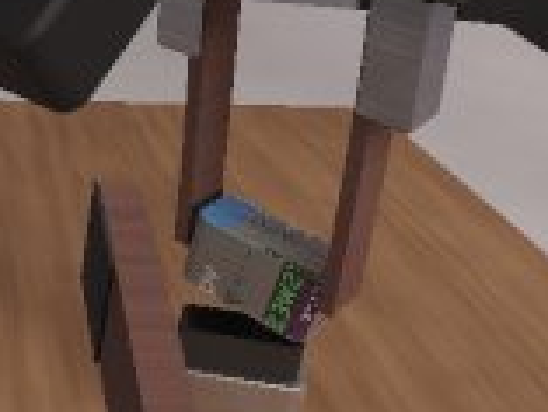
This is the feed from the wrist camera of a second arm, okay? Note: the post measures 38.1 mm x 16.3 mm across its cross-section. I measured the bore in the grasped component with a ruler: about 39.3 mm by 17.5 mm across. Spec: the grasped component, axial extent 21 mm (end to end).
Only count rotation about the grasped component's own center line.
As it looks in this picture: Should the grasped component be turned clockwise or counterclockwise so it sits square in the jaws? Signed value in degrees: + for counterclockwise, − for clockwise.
-7

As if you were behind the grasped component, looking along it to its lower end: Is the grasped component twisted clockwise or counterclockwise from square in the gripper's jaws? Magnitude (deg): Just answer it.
counterclockwise, 7 deg

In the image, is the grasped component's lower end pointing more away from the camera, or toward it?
away
